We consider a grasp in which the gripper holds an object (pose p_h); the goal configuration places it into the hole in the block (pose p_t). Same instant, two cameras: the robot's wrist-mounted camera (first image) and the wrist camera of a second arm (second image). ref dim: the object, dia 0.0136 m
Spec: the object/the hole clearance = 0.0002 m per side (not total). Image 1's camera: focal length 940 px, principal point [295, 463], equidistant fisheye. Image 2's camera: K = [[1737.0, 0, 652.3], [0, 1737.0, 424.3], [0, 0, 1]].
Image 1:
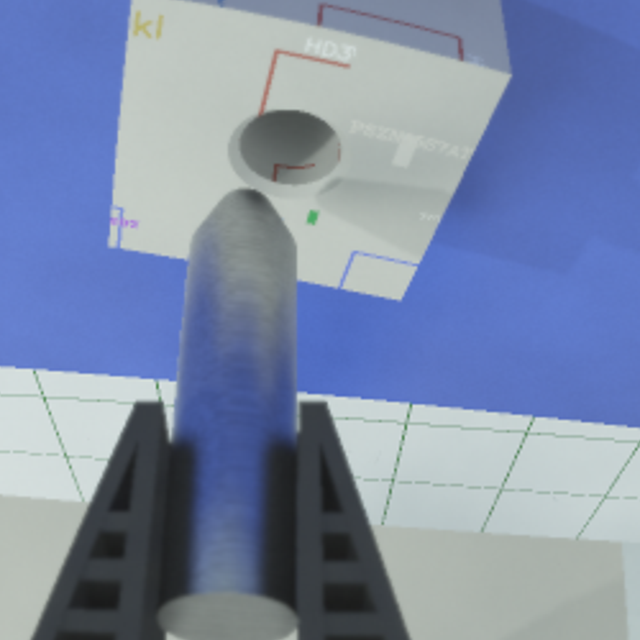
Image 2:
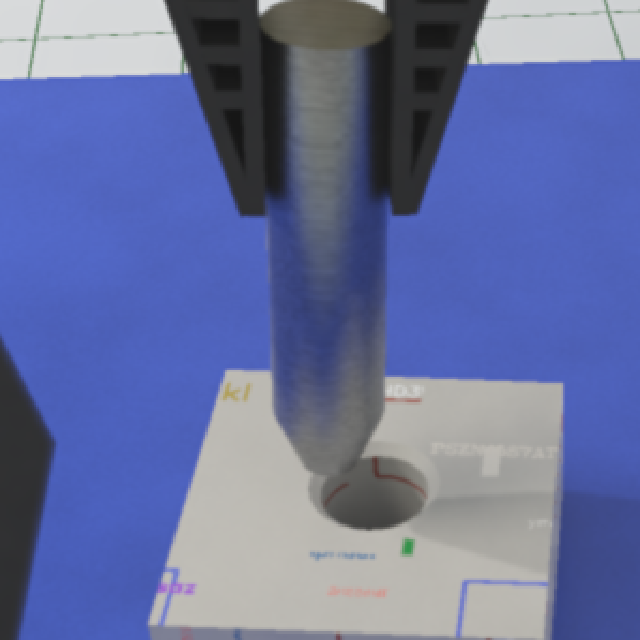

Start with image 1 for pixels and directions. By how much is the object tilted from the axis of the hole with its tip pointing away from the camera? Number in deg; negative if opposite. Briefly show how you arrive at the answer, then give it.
If it were straight, the object would be seen about 46° from end-on
It's seen about 42° from end-on
Its tail end leans 46 - 42 = 4° towards the camera, so its tip points away from the camera
So: 4
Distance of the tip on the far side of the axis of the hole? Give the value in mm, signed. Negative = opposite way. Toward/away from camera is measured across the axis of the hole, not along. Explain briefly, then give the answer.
Image 1: tip at [245, 208], hole at [289, 155]
Image 2: tip at [329, 458], hole at [374, 484]
Let g be the gap along the axis, d the offset away from image 1's camera, and s the offset to the right in image 1
s ≈ -4.9 mm
In image 1 it looks 7.7 mm out along the axis: 0.67 g + 0.74 d + 0.02 s = 7.7
In image 2 it looks 3.7 mm out along the axis: 0.73 g - 0.68 d - 0.07 s = 3.7
Solving: g = 7.8 mm, d = 3.5 mm
So: 3.5
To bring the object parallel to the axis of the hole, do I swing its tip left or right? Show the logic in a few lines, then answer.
Tip at [245, 208]
50 mm back along its center line: [230, 544]
If it were straight, that would be at [195, 557]
The difference has a component of 32.9 px right
At about 9.77 px/mm, that's 32.9 / 9.77 = 3.4 mm
Its tail end leans asin(3.4 / 50) = 4° that way, so its tip points left
So: Right
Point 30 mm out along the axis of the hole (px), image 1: [269, 329]
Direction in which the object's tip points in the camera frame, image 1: [0.00, -0.84, 0.54]
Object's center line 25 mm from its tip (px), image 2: [328, 290]
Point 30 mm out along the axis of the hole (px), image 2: [358, 300]
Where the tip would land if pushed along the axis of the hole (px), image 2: [334, 503]
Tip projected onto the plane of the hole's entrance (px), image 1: [251, 168]
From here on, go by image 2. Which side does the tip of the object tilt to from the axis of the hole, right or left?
Left
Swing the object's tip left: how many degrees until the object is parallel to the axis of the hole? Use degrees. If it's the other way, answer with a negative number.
-4
